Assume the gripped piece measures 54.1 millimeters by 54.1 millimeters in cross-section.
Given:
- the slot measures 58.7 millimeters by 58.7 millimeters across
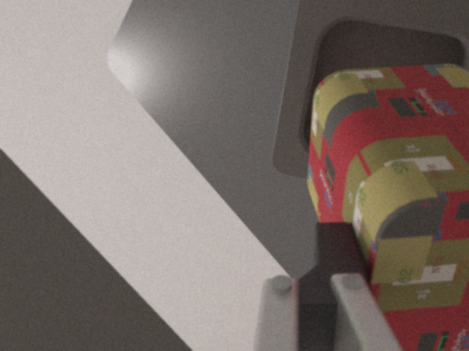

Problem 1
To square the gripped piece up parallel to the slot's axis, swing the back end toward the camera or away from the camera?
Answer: Toward
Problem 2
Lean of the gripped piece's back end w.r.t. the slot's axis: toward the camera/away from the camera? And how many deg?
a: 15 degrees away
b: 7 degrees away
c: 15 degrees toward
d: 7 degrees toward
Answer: a
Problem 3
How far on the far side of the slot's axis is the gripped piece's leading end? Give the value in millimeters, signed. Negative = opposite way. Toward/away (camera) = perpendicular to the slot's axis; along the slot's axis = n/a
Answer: 3.9
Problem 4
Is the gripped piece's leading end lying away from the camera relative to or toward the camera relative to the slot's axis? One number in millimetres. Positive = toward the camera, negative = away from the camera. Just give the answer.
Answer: -3.9
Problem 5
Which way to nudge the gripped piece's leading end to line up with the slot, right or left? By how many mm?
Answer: Right, 1.5 mm
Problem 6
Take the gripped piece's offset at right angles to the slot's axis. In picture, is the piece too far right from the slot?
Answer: No
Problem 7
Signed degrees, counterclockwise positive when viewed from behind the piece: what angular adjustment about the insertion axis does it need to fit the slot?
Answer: -8
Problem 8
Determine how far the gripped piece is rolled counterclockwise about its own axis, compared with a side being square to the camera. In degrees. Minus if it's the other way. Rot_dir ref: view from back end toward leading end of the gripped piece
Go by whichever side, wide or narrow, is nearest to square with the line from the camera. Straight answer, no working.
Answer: -34
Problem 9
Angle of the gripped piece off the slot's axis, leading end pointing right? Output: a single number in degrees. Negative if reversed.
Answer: -13
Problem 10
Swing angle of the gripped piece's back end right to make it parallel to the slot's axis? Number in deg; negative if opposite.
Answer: -13
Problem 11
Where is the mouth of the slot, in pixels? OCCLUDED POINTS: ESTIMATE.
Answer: (382, 101)
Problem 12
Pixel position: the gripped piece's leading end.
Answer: (384, 137)
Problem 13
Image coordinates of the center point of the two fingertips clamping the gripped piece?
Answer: (452, 245)
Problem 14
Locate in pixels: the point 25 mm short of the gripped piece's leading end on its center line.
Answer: (409, 177)
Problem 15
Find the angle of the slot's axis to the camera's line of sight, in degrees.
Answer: 17 degrees
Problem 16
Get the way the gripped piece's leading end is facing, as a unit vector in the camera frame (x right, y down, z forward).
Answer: [-0.08, -0.58, 0.81]
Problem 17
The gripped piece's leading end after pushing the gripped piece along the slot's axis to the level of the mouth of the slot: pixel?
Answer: (380, 111)
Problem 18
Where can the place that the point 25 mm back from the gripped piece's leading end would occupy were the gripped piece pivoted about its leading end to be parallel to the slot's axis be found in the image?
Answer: (389, 164)
